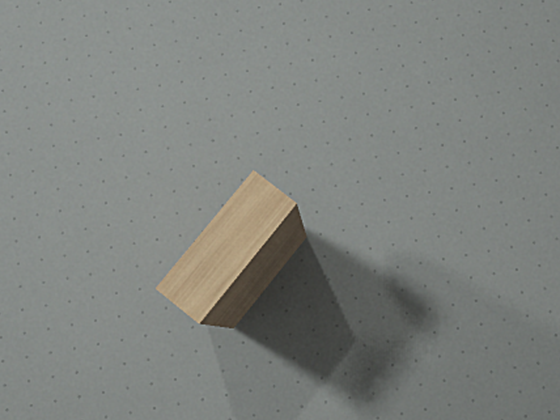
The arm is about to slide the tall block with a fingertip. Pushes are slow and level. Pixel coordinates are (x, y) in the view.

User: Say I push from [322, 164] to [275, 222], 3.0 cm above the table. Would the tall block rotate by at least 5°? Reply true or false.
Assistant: false
